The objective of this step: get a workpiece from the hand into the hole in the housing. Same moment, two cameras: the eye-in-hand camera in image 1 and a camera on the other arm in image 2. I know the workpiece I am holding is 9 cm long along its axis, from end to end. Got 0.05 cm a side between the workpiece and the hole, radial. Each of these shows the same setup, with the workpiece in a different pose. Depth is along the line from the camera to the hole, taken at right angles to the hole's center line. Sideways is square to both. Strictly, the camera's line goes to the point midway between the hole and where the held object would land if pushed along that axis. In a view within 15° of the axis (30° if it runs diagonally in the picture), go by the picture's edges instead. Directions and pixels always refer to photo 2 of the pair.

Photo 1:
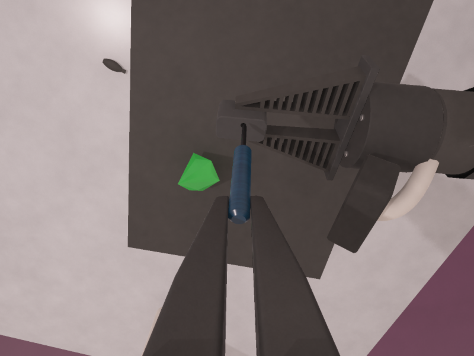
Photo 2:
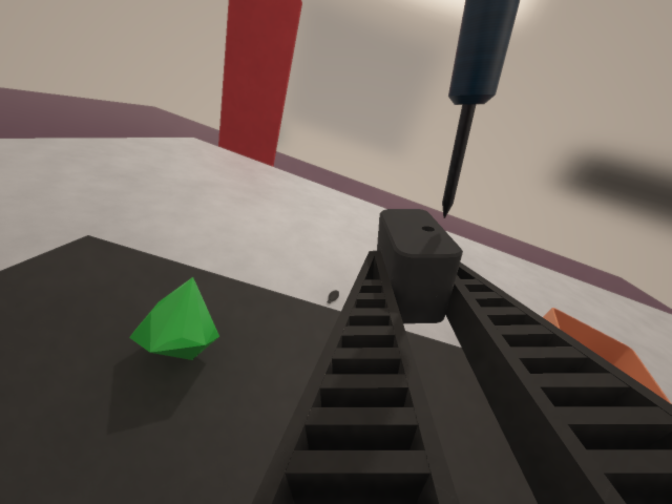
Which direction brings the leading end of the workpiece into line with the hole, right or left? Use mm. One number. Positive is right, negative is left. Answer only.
-4
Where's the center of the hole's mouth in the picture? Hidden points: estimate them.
(428, 228)
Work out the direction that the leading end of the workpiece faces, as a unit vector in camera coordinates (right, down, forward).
[0.01, 0.87, 0.50]

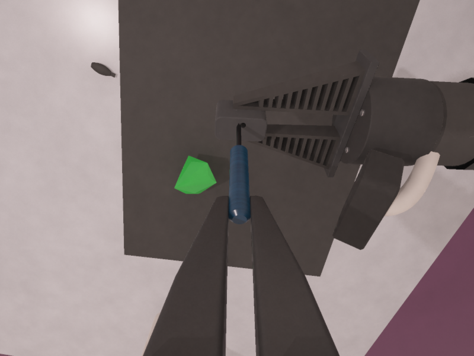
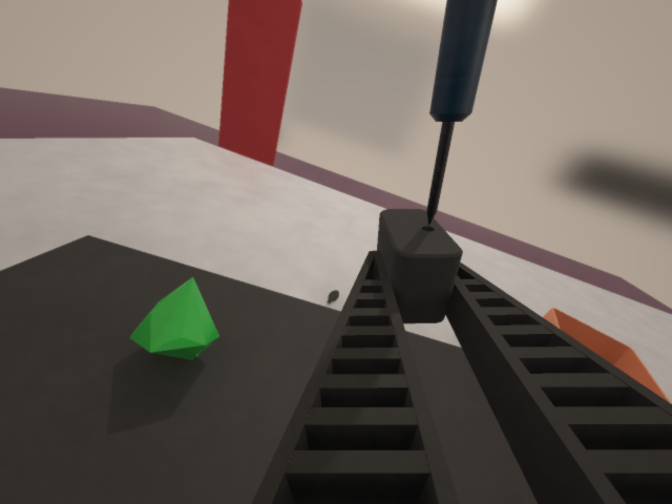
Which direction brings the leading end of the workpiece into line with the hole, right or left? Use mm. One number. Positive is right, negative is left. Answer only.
0
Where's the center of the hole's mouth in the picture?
(428, 228)
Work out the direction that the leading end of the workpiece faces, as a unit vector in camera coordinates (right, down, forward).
[0.01, 0.87, 0.50]

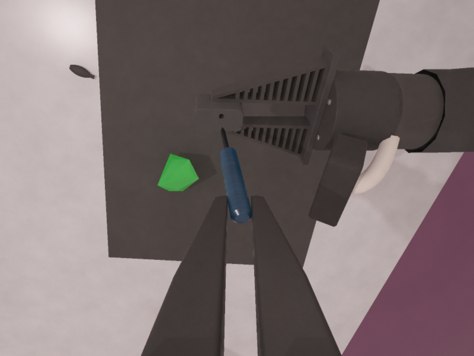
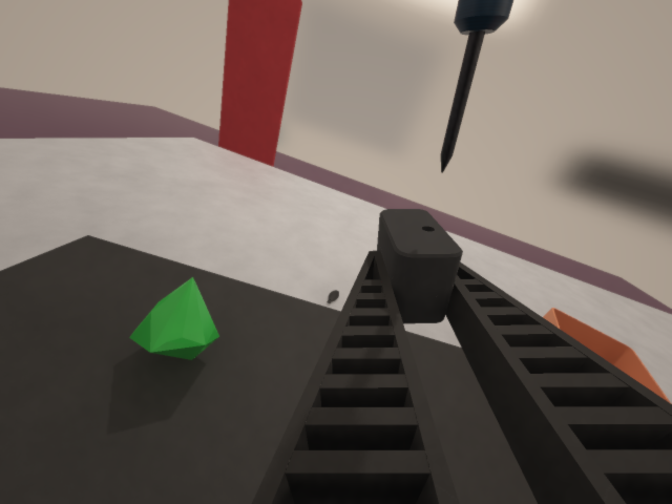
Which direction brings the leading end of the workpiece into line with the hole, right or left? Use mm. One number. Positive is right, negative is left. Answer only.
-1
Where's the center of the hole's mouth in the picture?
(428, 228)
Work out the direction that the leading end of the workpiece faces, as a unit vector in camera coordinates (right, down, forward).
[-0.01, 0.83, 0.56]
